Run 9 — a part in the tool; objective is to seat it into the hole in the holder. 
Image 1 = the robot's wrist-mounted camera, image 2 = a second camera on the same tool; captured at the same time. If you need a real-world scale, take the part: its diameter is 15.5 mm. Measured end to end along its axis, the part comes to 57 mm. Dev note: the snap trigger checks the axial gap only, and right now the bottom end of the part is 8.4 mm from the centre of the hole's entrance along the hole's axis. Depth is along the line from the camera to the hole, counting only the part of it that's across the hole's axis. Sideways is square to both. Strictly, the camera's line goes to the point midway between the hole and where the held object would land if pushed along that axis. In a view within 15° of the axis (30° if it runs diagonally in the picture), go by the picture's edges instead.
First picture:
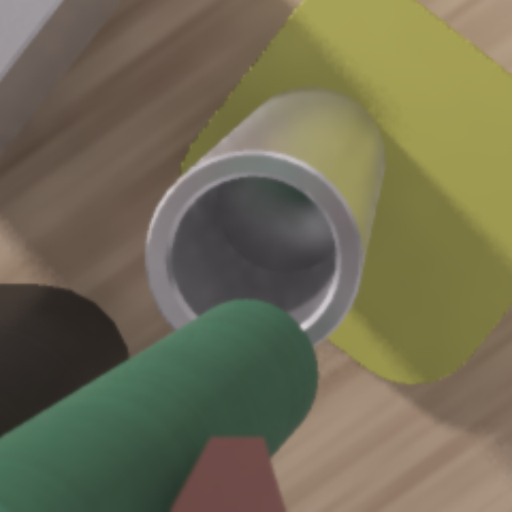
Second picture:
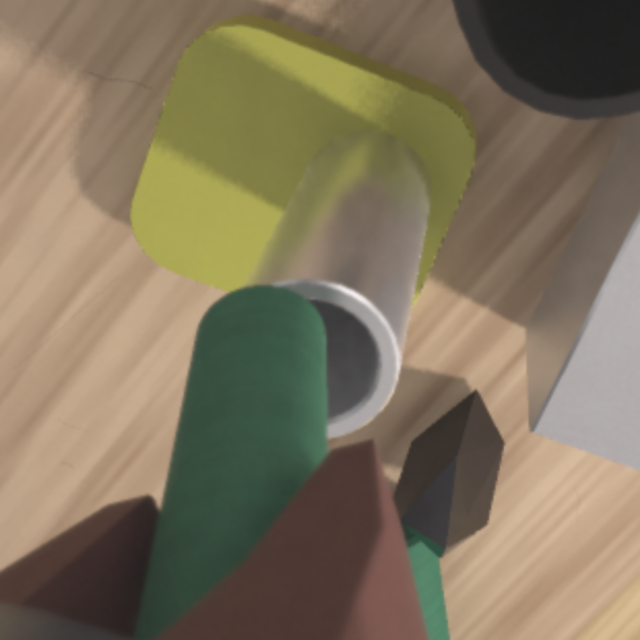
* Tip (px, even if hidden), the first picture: (250, 370)
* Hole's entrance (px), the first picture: (253, 259)
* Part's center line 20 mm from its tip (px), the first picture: (180, 429)
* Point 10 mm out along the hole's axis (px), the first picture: (238, 284)
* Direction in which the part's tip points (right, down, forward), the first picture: [0.16, 0.05, 0.99]
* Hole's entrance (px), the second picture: (307, 363)
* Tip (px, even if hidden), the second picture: (261, 335)
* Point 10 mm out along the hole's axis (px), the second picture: (292, 406)
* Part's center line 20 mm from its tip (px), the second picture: (252, 439)
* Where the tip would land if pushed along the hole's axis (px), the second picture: (276, 302)
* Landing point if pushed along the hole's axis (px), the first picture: (262, 343)
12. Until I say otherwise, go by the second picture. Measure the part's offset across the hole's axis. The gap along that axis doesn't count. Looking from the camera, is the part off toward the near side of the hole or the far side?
Near side
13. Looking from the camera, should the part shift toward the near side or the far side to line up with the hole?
Far side
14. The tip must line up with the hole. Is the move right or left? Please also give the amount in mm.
6.7 mm right
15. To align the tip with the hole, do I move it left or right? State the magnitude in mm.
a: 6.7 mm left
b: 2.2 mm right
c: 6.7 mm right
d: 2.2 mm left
c
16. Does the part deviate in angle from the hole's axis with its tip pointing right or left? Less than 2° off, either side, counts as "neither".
Left
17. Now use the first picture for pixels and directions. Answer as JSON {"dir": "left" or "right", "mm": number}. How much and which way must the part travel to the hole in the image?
{"dir": "left", "mm": 5.2}
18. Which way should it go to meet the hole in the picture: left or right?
Left
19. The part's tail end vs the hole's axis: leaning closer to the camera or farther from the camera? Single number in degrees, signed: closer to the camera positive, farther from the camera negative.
1
